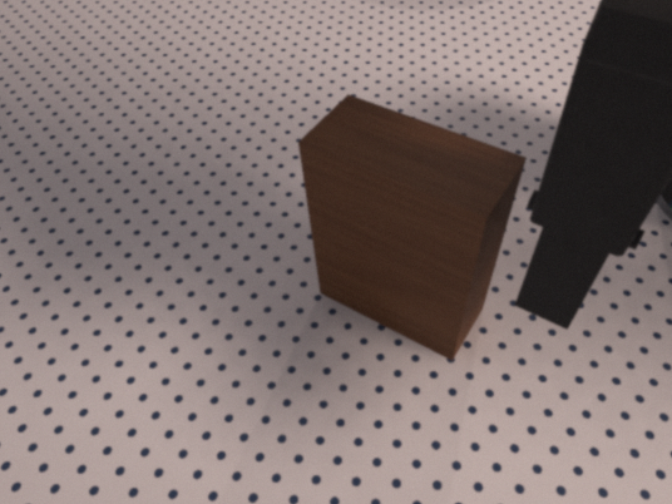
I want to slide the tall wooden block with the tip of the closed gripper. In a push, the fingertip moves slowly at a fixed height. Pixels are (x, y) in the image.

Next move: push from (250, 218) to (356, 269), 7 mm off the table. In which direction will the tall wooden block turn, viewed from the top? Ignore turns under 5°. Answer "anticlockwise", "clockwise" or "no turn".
no turn

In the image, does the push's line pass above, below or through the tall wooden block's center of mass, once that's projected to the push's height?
Through it

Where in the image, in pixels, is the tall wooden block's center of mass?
(404, 238)

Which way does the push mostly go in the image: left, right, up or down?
right
